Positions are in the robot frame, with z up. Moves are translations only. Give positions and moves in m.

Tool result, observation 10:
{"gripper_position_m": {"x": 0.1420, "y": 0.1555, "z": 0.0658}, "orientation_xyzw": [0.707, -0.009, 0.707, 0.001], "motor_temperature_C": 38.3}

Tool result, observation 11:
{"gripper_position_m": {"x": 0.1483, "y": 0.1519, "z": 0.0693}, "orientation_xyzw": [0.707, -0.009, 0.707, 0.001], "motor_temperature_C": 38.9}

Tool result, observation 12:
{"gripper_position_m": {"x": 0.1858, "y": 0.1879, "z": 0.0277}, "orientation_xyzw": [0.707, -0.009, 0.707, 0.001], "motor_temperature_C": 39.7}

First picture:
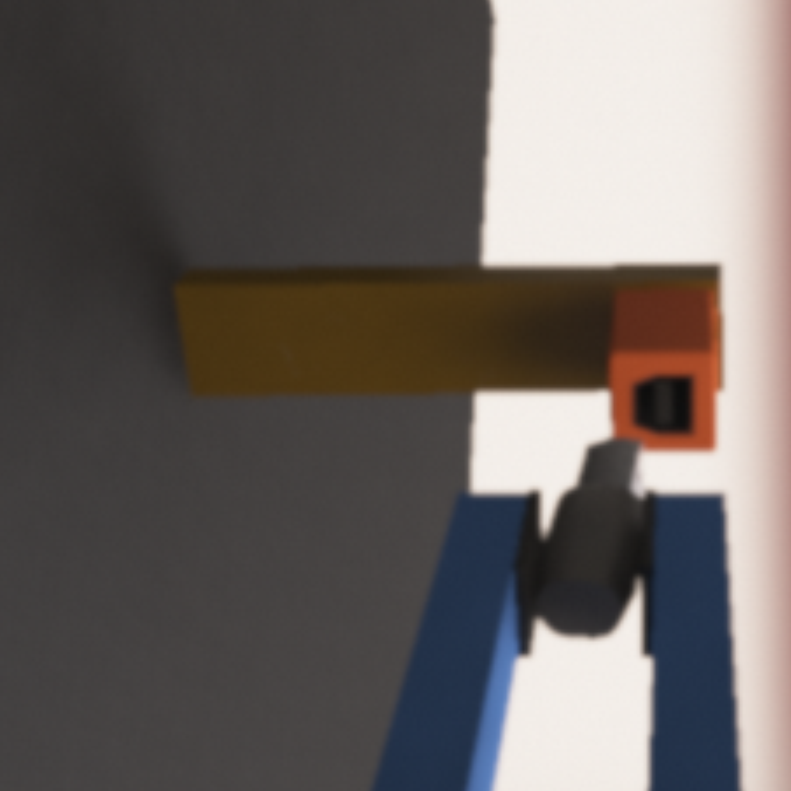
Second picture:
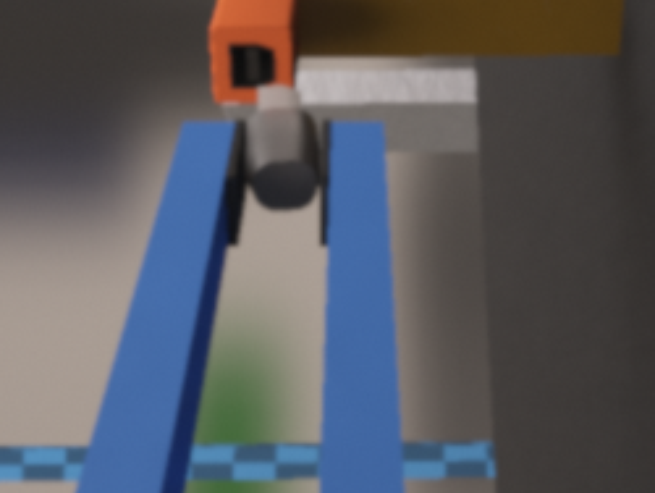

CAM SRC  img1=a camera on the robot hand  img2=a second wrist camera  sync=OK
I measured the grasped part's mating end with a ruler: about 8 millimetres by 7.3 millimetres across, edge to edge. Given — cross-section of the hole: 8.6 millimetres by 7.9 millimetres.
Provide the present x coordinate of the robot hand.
0.1858 m

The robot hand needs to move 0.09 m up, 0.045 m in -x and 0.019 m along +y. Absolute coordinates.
{"x": 0.1408, "y": 0.2069, "z": 0.1177}

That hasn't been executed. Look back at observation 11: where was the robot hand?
{"x": 0.1483, "y": 0.1519, "z": 0.0693}
